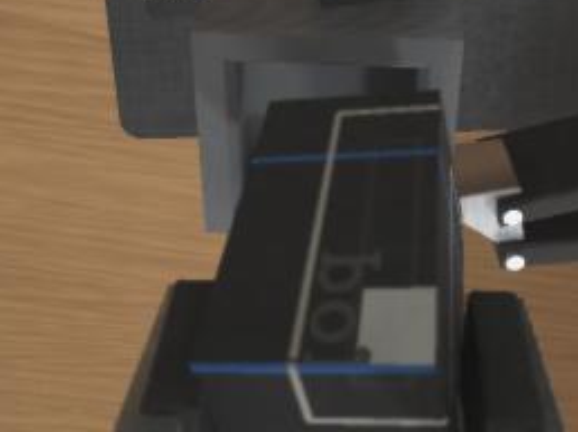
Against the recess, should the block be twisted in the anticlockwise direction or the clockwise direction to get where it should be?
clockwise
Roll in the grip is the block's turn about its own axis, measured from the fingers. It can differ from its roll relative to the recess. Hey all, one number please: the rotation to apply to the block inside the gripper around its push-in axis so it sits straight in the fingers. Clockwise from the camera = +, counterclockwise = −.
12°
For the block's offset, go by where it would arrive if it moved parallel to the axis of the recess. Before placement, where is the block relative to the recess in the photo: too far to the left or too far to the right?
It's too far to the right.
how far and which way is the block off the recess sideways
8.6 mm right
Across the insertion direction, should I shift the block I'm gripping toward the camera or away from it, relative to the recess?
I should shift it away from the camera.
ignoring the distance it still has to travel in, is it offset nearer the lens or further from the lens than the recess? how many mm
nearer the lens, 3.0 mm
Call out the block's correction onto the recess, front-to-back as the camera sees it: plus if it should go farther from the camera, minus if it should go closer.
+3.0 mm
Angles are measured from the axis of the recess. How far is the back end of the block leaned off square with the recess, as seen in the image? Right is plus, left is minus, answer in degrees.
-6°
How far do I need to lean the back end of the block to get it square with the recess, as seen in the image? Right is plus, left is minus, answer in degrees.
6°
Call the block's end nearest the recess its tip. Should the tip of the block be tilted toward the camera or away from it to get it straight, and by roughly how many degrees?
Away from the camera, 2°
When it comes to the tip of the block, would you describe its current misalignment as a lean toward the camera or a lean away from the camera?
Toward
